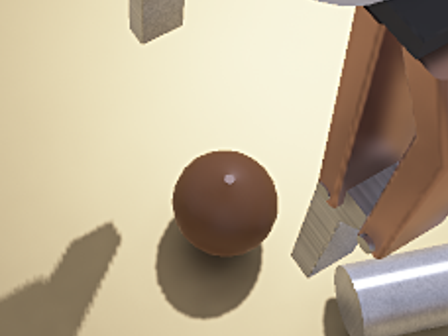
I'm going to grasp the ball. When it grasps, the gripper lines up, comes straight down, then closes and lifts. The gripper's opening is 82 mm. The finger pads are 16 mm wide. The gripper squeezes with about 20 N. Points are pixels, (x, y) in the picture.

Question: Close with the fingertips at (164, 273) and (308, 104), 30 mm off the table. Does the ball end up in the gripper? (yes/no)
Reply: no
